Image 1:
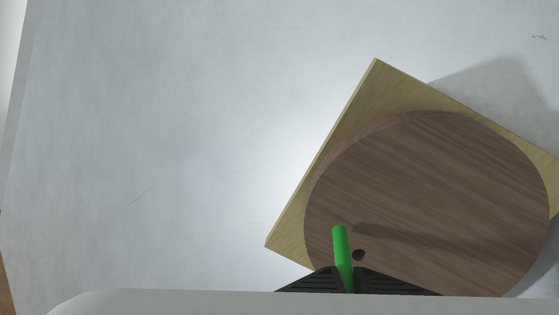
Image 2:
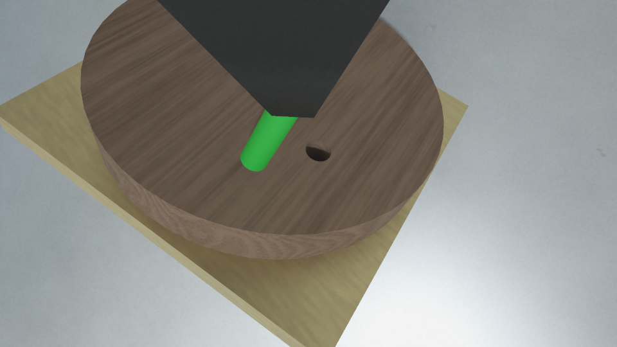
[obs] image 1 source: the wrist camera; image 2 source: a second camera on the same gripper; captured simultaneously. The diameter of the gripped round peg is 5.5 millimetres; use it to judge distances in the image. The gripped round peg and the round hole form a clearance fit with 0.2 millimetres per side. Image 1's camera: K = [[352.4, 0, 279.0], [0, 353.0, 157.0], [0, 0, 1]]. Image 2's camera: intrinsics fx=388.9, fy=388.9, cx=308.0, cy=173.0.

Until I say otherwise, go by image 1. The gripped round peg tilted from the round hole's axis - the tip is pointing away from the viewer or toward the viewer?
Toward
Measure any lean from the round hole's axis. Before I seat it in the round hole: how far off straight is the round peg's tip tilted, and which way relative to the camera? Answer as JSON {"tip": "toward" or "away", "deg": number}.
{"tip": "toward", "deg": 14}
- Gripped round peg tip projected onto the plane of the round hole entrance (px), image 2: (251, 170)
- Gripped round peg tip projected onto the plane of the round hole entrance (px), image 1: (339, 225)
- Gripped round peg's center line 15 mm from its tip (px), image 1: (343, 262)
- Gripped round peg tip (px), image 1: (339, 230)
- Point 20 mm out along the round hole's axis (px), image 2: (344, 84)
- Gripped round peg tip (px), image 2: (253, 159)
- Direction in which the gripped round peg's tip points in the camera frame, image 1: [0.06, -0.57, 0.82]
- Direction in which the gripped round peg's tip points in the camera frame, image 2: [-0.43, 0.53, 0.73]
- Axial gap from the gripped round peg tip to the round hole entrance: 3.6 mm
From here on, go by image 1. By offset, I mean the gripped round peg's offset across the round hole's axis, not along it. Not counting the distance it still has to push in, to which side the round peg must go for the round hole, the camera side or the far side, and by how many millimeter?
To the far side, 14.6 mm.
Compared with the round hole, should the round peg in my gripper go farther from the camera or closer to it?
It should go farther from the camera.
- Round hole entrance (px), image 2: (318, 150)
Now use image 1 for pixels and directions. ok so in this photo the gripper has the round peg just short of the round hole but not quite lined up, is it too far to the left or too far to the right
too far to the left
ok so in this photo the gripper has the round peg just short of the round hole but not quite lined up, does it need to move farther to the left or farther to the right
farther to the right
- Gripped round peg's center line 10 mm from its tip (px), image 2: (272, 128)
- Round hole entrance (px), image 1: (359, 255)
